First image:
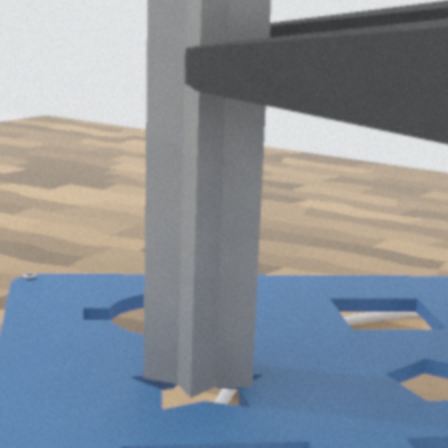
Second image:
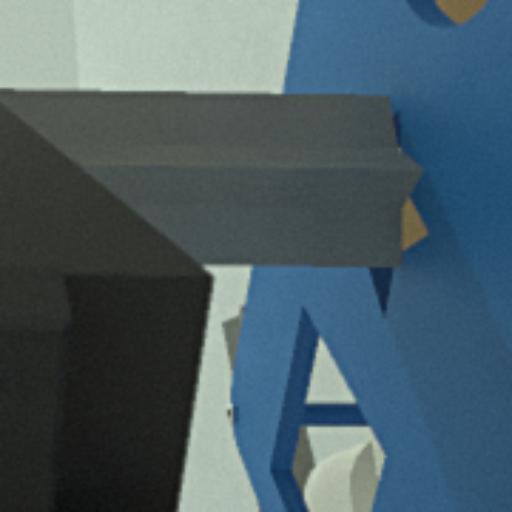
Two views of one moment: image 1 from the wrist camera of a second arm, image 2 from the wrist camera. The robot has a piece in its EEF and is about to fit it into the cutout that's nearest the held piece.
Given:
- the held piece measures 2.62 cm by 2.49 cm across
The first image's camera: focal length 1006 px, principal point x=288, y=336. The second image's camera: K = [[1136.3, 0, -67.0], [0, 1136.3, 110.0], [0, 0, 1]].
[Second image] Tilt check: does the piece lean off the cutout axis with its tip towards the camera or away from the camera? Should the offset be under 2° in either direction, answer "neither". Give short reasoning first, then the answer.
If it were straight, the piece would be seen about 66° from end-on
It's seen about 67° from end-on
Its rear end leans 67 - 66 = 1° away from the camera, so its tip points towards the camera
So: neither

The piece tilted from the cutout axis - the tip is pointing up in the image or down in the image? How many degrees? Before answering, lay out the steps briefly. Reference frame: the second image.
Tip at x=383, y=184
30 mm back along its center line: x=189, y=181
If it were straight, that would be at x=189, y=181
The difference has a component of 0.1 px up in the image
At about 6.55 px/mm, that's 0.1 / 6.55 = 0.0 mm
Its rear end leans asin(0.0 / 30) = 0° that way
So: 0°

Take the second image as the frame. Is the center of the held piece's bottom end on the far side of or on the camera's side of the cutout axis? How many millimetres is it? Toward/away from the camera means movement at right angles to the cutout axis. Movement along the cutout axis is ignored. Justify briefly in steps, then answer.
The second image: tip at x=383, y=184, cutout at x=377, y=207
The first image: tip at x=200, y=376, cutout at x=199, y=384
Let g be the gap along the axis, d the offset away from the second image's camera, and s the offset downward in the second image
s ≈ -3.6 mm
In the second image it looks -0.9 mm out along the axis: 0.92 g + 0.39 d = -0.9
In the first image it looks 0.2 mm across the axis (right is positive): -0.8 d + 0.6 s = 0.2
Solving: g = 0.3 mm, d = -3.0 mm
So: 3.0 mm to the camera's side

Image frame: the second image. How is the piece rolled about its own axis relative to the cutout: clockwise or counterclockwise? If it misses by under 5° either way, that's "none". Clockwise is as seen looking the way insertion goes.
Counterclockwise
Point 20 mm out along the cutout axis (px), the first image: x=202, y=304
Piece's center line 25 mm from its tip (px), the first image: x=203, y=277
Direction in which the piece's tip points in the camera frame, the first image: [-0.06, 0.94, 0.34]
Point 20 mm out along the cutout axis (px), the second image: x=250, y=206
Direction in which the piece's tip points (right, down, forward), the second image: [1.00, 0.02, 0.03]
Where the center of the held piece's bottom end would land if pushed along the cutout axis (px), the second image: x=385, y=184
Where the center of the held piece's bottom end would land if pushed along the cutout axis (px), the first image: x=200, y=376

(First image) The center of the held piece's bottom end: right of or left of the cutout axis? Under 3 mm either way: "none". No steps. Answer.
none

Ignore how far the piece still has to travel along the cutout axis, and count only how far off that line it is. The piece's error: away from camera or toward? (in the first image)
Away from the camera.

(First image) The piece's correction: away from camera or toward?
Toward the camera.
